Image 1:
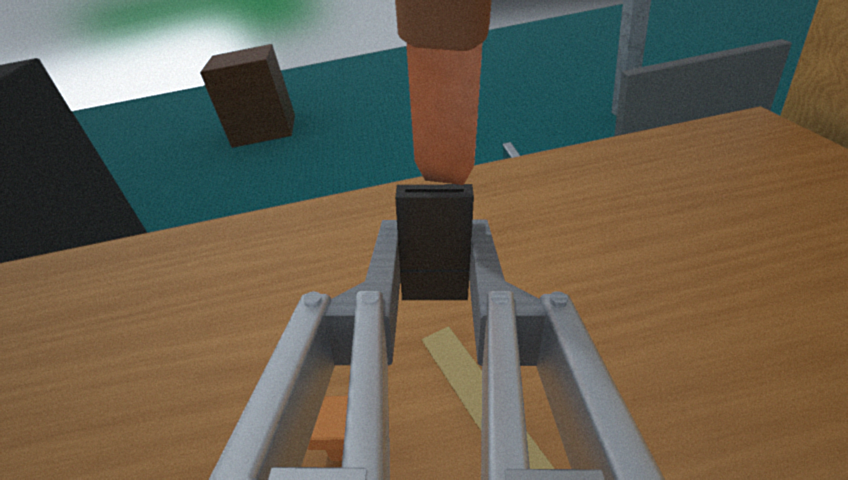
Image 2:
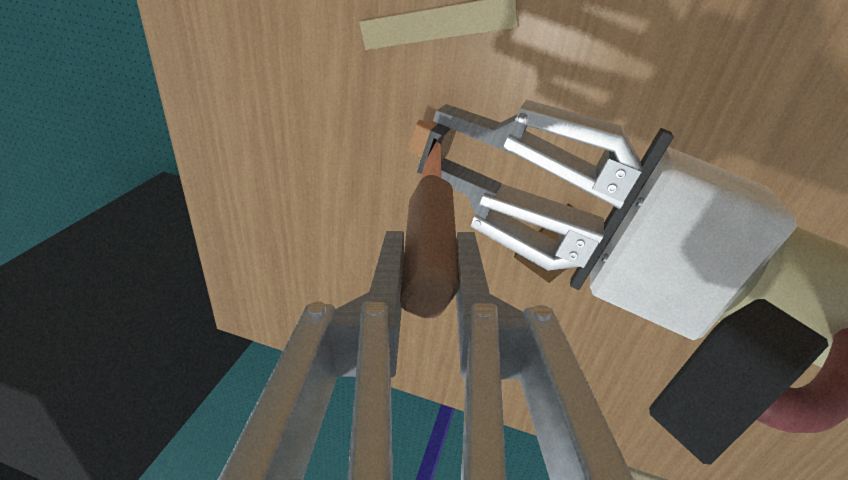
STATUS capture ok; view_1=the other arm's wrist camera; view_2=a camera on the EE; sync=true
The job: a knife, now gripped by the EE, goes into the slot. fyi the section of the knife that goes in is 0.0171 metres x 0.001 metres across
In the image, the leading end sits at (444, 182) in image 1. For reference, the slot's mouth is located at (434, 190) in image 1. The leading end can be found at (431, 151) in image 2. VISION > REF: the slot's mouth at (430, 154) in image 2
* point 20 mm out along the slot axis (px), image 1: (434, 129)
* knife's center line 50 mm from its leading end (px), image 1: (443, 19)
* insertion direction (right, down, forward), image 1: [0.02, 0.79, 0.61]
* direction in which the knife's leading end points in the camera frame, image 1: [0.04, 0.60, 0.80]
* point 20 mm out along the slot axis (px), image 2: (419, 166)
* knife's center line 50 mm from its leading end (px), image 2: (430, 199)
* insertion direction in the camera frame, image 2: [0.27, -0.45, 0.85]
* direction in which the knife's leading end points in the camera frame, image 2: [0.02, -0.55, 0.84]
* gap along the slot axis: 3.3 mm
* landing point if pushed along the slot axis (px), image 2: (432, 149)
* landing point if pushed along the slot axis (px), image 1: (444, 191)
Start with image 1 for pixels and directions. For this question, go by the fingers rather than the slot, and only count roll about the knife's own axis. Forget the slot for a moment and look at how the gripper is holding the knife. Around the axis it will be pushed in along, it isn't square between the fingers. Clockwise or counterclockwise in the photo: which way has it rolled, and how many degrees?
clockwise, 27.1 degrees
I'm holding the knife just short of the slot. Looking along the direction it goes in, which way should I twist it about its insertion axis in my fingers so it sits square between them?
Counterclockwise
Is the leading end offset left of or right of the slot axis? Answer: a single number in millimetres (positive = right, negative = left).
2.9
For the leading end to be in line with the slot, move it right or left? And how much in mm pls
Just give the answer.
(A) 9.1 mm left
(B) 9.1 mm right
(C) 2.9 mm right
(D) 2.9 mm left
D
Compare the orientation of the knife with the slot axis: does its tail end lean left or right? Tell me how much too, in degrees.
left, 0.7 degrees
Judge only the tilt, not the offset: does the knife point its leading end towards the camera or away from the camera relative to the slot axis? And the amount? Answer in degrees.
away, 15.3 degrees
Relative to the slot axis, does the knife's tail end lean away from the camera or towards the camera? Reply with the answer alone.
towards
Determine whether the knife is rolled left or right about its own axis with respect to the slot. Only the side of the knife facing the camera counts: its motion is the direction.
left
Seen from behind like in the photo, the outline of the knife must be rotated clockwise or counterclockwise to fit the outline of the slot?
counterclockwise
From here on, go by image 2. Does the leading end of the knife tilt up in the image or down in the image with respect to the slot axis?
up
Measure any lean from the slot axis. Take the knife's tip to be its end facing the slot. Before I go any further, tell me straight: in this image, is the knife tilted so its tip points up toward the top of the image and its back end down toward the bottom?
Yes
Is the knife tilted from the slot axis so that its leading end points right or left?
left
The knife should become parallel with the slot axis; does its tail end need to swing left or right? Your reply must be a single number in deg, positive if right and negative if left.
-14.3
